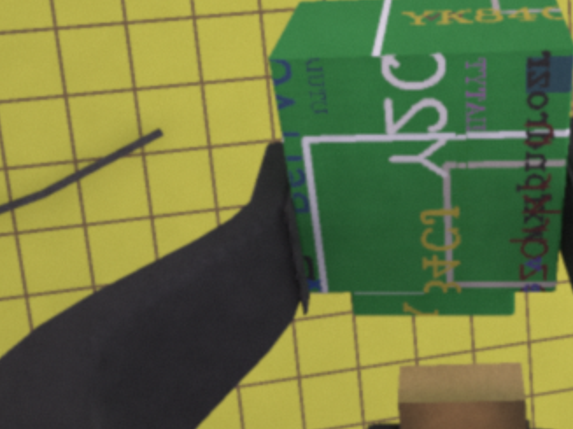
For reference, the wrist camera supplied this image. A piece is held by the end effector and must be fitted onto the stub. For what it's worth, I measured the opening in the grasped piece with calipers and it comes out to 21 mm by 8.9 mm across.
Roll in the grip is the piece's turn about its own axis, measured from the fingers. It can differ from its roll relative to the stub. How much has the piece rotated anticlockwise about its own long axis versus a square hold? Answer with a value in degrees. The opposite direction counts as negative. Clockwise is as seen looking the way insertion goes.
-4

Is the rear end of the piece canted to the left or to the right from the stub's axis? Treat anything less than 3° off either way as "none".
none

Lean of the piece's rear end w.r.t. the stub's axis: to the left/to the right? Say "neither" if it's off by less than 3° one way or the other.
neither

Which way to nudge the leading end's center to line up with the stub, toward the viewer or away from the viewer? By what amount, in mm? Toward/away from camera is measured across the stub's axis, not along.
Toward, 3.9 mm

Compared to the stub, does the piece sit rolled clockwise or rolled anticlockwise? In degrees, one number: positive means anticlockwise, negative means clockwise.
0

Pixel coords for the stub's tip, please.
(460, 382)

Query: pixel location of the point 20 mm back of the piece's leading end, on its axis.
(428, 183)

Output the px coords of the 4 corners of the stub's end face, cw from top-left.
(399, 365), (521, 362), (526, 400), (397, 403)

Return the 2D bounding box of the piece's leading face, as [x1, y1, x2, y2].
[352, 266, 515, 317]

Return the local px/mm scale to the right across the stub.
6.1

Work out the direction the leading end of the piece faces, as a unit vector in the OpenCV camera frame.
[0.07, 0.88, 0.46]

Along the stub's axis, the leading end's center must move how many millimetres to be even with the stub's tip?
16.1 mm

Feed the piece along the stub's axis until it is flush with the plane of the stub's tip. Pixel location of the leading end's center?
(440, 366)

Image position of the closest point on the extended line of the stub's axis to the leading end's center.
(454, 305)

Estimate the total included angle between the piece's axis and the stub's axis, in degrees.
2°
